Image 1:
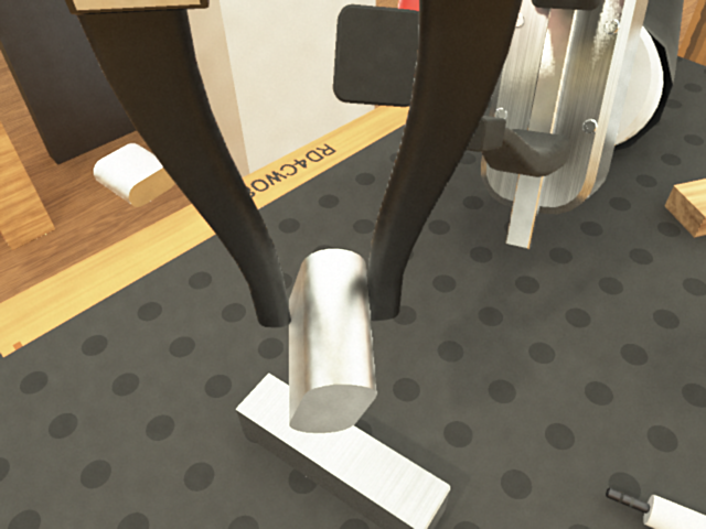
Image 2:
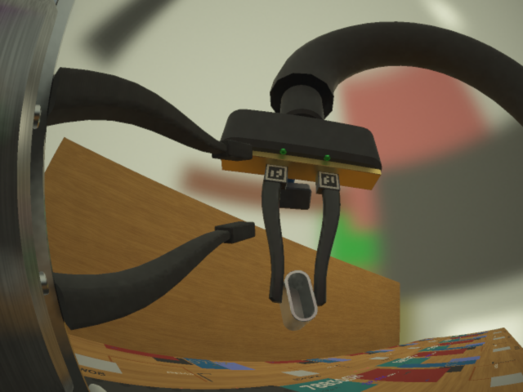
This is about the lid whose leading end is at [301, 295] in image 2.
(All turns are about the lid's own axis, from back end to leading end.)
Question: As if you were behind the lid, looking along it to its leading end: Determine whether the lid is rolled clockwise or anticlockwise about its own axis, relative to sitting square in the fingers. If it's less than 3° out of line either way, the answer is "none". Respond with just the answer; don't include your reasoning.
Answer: clockwise
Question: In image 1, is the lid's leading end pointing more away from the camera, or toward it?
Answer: away
